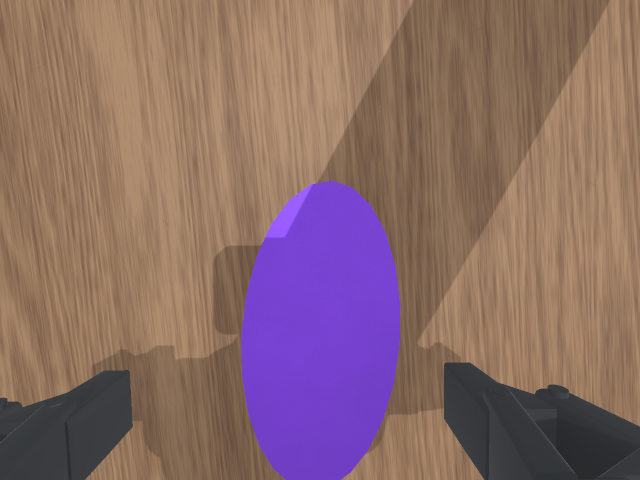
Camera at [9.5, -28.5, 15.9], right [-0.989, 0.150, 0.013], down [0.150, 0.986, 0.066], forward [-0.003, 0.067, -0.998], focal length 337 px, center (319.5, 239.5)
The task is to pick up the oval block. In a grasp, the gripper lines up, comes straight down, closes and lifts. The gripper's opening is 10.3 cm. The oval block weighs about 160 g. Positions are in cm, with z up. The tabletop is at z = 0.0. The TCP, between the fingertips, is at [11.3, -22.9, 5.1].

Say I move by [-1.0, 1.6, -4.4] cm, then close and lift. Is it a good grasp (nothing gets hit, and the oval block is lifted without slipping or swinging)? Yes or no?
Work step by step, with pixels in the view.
Open fingertips: [211, 378] and [433, 372]
Their height above the table: 0.7 cm
Way in: clear.
The fingers overlap it by 2.2 cm from their tips.
Width at the pads: 5.9 cm
Once gripped, the pads press on it about 10° from head-on.
Weight: about 160 g
Center of mass: [320, 327], 2.5 cm horizontally from the middle of where it's gripped
The pads can hold that.
Answer: Yes

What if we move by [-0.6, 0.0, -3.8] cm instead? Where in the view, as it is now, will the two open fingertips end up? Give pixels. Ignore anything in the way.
[191, 350] and [423, 345]

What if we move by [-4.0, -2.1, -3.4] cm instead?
[260, 293] and [500, 288]

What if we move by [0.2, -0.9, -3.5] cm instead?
[166, 335] and [405, 329]

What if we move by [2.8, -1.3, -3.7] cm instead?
[109, 334] and [345, 328]

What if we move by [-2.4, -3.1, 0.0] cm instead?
[186, 297] and [503, 290]

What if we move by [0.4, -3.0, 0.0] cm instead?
[100, 312] and [419, 305]
